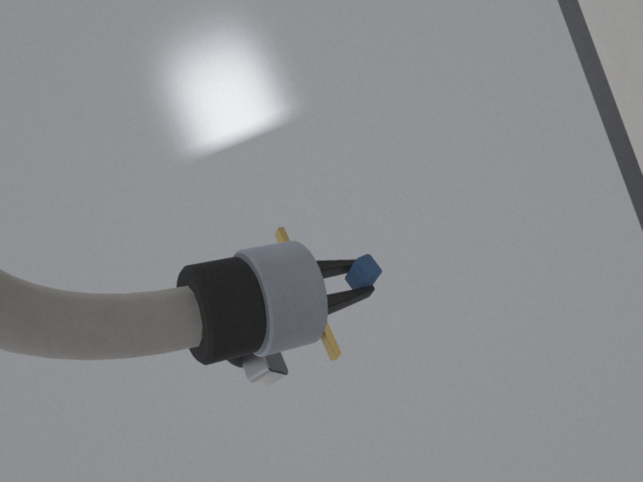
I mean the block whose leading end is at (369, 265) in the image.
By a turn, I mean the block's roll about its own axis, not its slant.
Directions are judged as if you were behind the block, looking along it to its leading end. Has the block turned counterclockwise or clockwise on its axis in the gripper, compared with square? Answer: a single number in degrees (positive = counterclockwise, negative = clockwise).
-11
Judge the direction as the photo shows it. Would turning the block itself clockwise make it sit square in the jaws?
yes
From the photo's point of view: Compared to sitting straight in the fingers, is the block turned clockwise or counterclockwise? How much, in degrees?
11° counterclockwise
